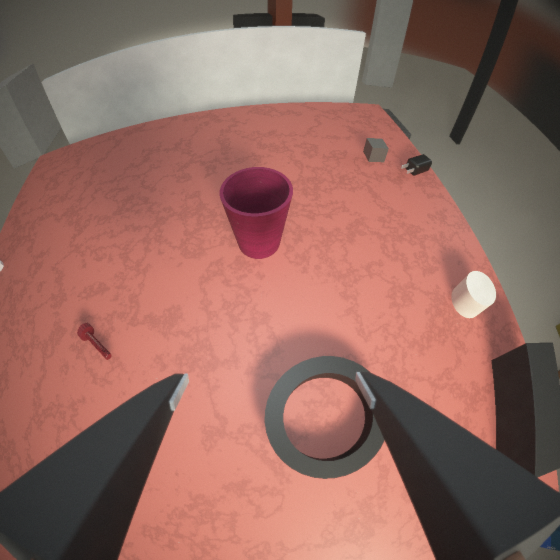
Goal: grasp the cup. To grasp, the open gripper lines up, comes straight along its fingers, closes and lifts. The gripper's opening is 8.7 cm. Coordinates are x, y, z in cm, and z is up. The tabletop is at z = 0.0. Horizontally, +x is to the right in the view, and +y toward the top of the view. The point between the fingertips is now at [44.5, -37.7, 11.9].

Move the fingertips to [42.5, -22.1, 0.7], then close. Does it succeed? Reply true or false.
false
